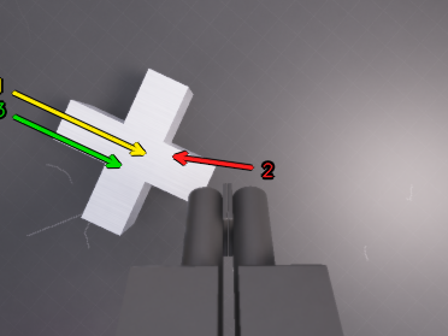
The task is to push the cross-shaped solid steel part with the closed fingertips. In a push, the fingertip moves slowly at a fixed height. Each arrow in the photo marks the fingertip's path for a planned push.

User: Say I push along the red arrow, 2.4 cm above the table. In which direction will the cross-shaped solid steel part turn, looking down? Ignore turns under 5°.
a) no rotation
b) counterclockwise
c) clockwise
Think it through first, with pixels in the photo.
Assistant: The push goes from (251, 167) to (175, 156).
In the photo, it goes mostly left.
The center of mass is at (140, 152).
The push's line passes through the center of mass.
Pushing left, through the center of mass, slides it with almost no turn.
Answer: a
